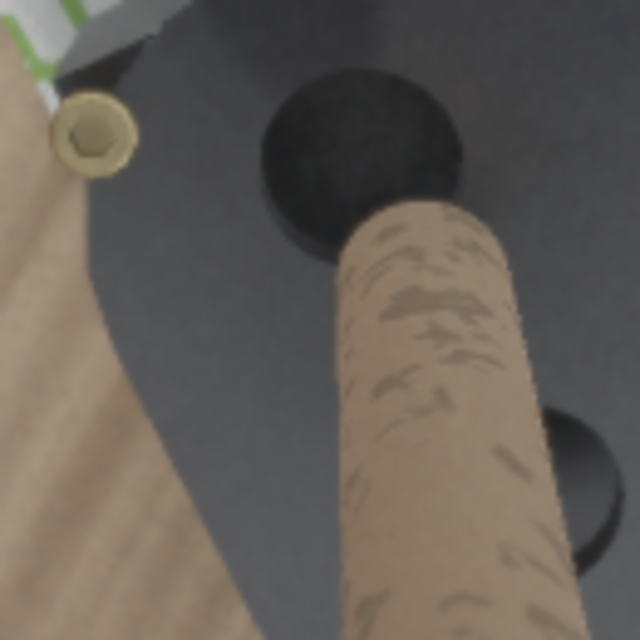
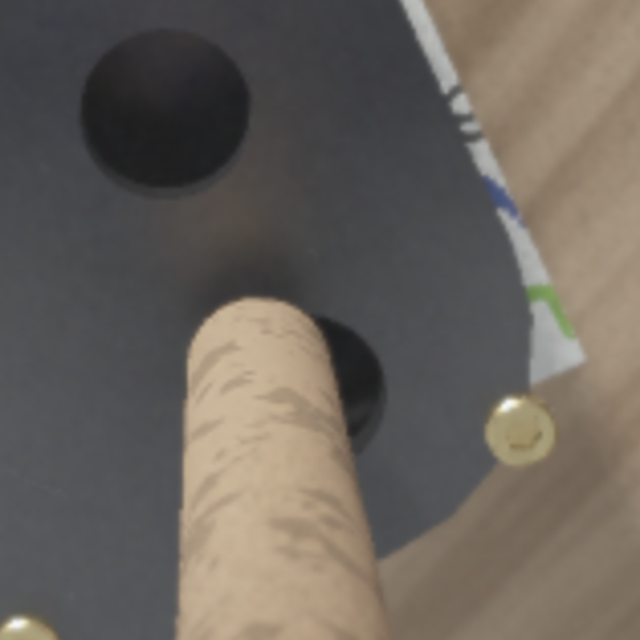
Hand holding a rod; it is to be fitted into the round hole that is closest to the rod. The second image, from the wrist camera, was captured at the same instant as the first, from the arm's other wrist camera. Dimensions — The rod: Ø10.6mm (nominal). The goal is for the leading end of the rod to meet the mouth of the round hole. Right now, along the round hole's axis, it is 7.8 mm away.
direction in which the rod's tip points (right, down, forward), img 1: [0.01, -0.25, 0.97]
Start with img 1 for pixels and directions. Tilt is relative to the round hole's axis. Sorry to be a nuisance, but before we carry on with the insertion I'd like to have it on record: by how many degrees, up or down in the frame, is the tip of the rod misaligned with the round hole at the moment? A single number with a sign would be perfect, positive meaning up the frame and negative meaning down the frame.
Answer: +3°
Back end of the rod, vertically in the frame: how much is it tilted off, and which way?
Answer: 3°, down
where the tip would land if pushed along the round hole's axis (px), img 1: x=419, y=243
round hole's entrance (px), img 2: x=302, y=395
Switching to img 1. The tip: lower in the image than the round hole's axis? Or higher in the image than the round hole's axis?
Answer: lower
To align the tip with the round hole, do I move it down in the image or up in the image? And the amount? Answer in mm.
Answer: 4.9 mm up
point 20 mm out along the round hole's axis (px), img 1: x=361, y=253
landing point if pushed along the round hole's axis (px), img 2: x=254, y=335
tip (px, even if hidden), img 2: x=258, y=364
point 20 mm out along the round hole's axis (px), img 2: x=318, y=483
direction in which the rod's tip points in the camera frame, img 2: [0.04, -0.17, 0.99]
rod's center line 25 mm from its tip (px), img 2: x=267, y=461
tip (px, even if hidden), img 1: x=421, y=277
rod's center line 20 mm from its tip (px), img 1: x=435, y=395
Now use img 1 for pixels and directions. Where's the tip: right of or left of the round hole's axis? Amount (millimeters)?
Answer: 3.8 mm right
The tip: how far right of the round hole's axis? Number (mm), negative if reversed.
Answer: 3.8
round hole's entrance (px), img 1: x=361, y=169
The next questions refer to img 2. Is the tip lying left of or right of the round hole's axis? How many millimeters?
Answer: 2.9 mm left
